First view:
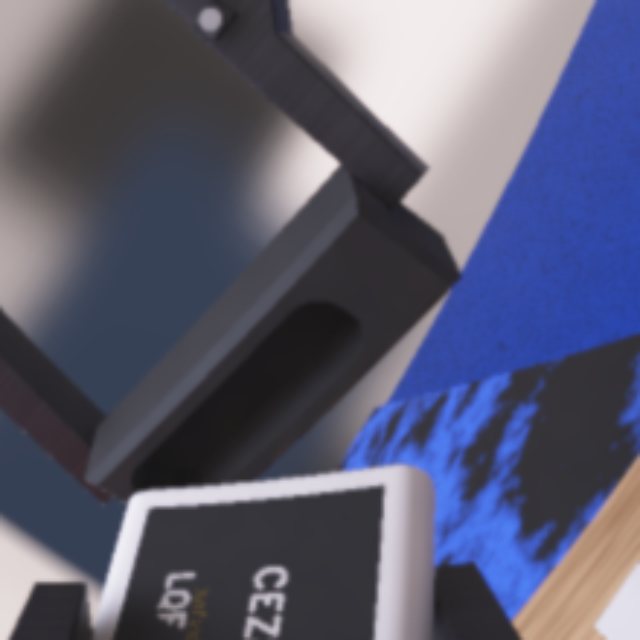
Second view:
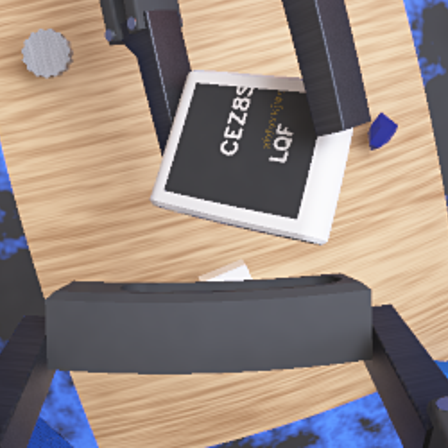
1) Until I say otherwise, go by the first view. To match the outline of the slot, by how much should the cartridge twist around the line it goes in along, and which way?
Anticlockwise, 31°.

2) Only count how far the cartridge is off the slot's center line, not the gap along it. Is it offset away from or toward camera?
Away

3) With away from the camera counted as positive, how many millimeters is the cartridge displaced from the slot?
6.8 mm

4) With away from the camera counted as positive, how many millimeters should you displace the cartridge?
-6.8 mm

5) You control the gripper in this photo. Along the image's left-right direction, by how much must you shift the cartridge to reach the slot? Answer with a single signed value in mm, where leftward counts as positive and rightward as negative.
+6.6 mm

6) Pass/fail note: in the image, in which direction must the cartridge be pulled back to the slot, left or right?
Left

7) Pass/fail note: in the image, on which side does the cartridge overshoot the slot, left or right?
Right

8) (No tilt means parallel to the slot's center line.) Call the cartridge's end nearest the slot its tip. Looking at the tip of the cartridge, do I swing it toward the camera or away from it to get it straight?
Away

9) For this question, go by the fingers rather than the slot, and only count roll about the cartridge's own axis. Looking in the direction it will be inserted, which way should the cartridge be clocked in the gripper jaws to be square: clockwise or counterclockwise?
Clockwise

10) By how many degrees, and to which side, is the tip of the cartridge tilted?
8° to the right

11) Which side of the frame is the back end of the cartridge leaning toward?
Left

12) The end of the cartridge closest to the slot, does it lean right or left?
It leans right.
